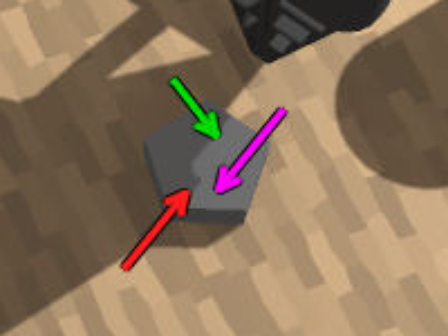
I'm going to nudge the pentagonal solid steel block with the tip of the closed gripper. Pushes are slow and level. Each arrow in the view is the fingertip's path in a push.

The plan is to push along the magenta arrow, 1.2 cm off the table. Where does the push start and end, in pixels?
From [281, 111] to [219, 188]

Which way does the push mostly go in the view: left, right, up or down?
down

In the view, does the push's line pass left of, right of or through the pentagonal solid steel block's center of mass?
Right of it

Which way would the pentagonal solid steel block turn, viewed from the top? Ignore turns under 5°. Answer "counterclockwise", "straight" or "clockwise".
clockwise
